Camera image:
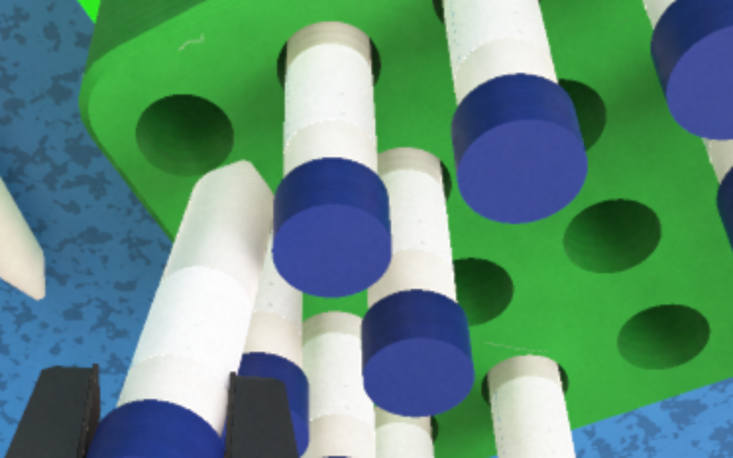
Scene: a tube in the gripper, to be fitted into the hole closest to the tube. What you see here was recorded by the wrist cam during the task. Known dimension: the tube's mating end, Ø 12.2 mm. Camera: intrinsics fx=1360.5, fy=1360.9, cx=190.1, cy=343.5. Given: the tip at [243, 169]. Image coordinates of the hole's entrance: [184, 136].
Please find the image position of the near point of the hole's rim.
[187, 94]
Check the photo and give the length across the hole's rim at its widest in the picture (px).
99 px
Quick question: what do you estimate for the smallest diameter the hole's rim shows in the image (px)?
82 px
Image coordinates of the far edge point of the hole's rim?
[182, 176]
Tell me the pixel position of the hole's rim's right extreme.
[234, 140]
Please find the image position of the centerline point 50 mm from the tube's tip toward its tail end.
[184, 367]
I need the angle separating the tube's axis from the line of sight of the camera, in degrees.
29°
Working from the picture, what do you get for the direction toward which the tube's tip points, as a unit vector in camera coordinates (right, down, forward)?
[0.17, -0.57, 0.80]
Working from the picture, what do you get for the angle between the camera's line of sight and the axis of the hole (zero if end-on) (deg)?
35°
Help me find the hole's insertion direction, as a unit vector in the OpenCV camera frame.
[0.06, -0.68, 0.73]
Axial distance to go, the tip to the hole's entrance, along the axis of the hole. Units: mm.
6.9 mm
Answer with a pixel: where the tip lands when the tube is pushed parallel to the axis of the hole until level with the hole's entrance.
[245, 142]
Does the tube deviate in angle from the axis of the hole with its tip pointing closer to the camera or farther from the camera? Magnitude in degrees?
Farther, 7°
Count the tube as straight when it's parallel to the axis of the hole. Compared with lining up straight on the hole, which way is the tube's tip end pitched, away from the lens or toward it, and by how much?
Away from the lens, 7°
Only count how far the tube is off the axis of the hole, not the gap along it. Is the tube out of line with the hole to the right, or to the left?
right
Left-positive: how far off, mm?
-9.2 mm
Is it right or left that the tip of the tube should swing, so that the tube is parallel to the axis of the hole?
Left
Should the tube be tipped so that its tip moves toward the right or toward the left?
Its tip should move toward the left.
